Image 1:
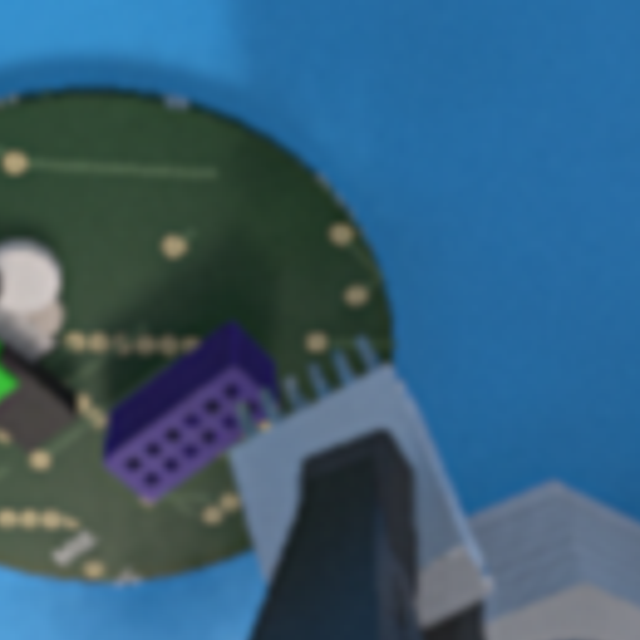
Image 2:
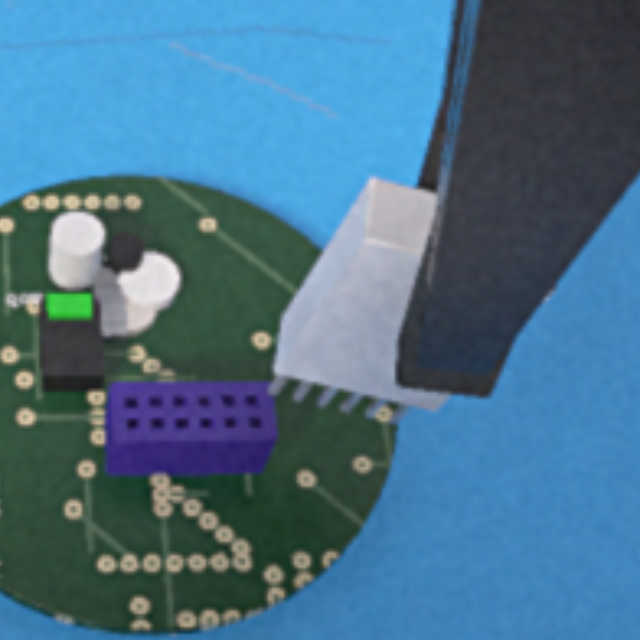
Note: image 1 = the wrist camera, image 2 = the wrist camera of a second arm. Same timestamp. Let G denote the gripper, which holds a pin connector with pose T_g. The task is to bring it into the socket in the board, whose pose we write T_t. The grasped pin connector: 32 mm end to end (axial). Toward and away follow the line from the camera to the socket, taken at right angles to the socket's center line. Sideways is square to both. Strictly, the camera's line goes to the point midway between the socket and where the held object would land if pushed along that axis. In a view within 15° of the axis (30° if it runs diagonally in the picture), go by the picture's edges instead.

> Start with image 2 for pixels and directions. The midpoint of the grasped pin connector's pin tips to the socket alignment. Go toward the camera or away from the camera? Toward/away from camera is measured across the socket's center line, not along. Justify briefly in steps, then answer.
Image 2: tip at x=334, y=394, socket at x=193, y=411
Image 1: tip at x=307, y=383, socket at x=191, y=436
Let g be the gap along the axis, d the offset away from image 2's camera, and s the offset to the right in image 2
s ≈ 12.9 mm
In image 2 it looks 5.5 mm out along the axis: 0.5 g + 0.86 d - 0.08 s = 5.5
In image 1 it looks -4.6 mm out along the axis: 0.6 g - 0.77 d - 0.23 s = -4.6
Solving: g = 4.0 mm, d = 5.3 mm
=> Toward

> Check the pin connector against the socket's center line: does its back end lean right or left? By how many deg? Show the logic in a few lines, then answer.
Tip at x=334, y=394
10 mm back along its center line: x=369, y=351
If it were straight, that would be at x=358, y=342
The difference has a component of 12.5 px right
At about 10.65 px/mm, that's 12.5 / 10.65 = 1.2 mm
Its back end leans asin(1.2 / 10) = 7° that way, so its tip points left
=> 7° right

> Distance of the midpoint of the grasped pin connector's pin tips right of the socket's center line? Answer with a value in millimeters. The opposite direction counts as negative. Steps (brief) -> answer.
Tip at x=334, y=394, socket at x=193, y=411
Gap along the axis ≈ 4.0 mm
Pushed straight in, it lands at x=325, y=413
Its miss has a component of 124.5 px right
Scale that way ≈ 9.67 px/mm
Offset = 124.5 / 9.67 = 12.9 mm
=> 12.9

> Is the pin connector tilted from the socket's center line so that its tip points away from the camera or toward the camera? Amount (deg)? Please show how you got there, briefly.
Tip at x=334, y=394
10 mm back along its center line: x=369, y=351
If it were straight, that would be at x=358, y=342
The difference has a component of 4.3 px toward the camera
At about 8.85 px/mm, that's 4.3 / 8.85 = 0.5 mm
Its back end leans asin(0.5 / 10) = 3° that way, so its tip points away from the camera
=> 3° away

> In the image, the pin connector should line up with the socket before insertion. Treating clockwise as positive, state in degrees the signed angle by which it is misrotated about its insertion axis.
+13°

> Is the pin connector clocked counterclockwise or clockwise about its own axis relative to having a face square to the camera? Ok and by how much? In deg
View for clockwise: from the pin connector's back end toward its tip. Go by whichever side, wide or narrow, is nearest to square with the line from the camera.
28° counterclockwise
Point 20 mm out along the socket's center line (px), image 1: x=196, y=573
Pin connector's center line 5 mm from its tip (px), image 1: x=318, y=414
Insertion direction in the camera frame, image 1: [-0.12, -0.60, 0.79]
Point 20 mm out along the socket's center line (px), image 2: x=224, y=304
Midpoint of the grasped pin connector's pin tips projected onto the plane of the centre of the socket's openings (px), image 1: x=304, y=359
